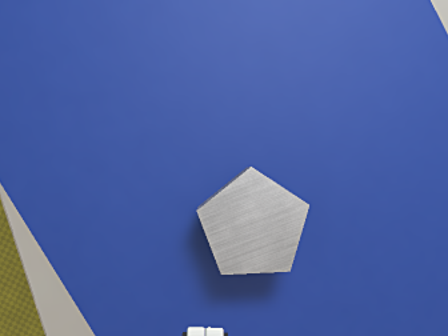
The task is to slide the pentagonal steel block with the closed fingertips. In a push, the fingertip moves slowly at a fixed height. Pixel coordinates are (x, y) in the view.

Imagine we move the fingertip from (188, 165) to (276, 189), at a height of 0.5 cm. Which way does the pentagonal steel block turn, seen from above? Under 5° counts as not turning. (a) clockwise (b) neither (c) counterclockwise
a
